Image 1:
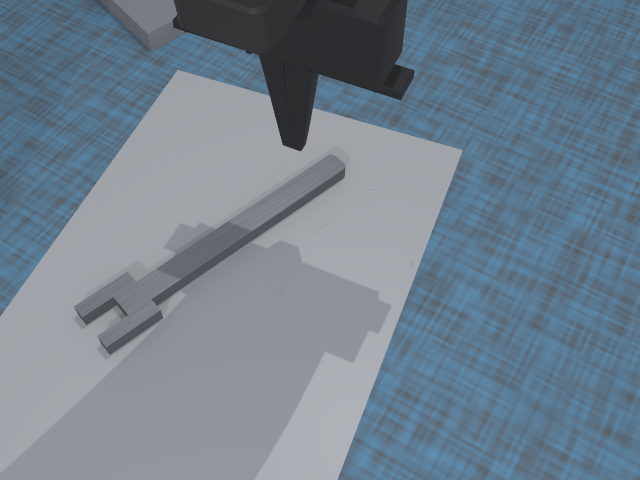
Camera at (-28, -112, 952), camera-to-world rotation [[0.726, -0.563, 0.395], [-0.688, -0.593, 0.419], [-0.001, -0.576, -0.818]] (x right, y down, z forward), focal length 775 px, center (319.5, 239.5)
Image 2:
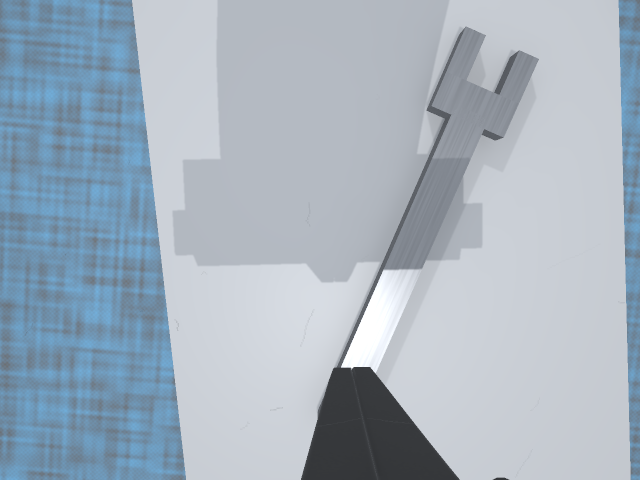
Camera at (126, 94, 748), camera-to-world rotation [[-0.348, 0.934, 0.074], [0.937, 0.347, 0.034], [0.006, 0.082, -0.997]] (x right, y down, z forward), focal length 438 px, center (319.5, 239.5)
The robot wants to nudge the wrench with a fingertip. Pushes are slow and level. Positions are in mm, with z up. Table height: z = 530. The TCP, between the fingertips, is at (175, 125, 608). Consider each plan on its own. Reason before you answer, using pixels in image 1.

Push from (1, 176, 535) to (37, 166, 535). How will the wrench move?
Center of mass: (213, 248)
Path: (30, 327) to (89, 302)
Looking along the push, its line passes 1 mm right of the center of mass.
That leaves almost no lever to turn it.
Answer: It slides along with almost no turn.

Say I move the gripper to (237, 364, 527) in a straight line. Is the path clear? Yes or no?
Path of the gripper's tip: (294, 145) to (160, 18)
Height above the table: 78 mm to -3 mm
After 217 mm, a finger hits the steel bar at (169, 22).
Answer: No

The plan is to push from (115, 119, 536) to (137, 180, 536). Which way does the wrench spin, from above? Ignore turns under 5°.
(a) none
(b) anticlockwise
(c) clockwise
Center of mass: (213, 248)
Path: (233, 275) to (201, 201)
Looking along the push, its line passes 5 mm right of the center of mass.
Pushing on the right turns it counterclockwise.
Answer: b

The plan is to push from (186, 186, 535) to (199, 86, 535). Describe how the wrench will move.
Center of mass: (213, 248)
Path: (250, 160) to (364, 233)
Looking along the push, its line passes 72 mm left of the center of mass.
Pushing on the left turns it clockwise.
Answer: It slides, and turns clockwise by about 30° (seen from above).
